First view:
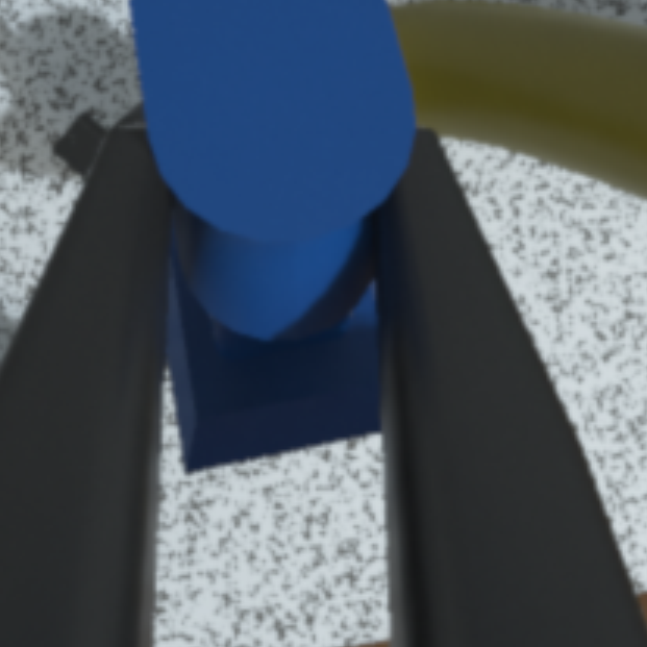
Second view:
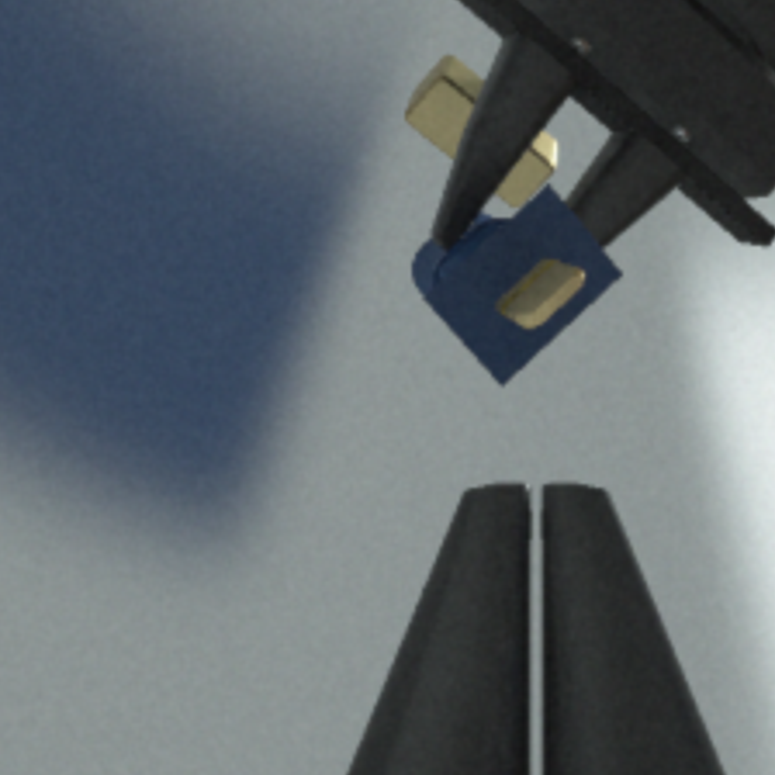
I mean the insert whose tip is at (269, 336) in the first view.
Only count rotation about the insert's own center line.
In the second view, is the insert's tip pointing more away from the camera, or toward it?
Toward

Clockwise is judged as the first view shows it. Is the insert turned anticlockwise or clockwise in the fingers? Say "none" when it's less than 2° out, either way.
Anticlockwise

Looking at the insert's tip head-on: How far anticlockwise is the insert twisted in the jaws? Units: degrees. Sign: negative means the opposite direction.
-11

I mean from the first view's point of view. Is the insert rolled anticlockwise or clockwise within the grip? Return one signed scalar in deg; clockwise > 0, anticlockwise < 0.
-11

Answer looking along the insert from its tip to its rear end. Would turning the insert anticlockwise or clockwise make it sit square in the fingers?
Anticlockwise
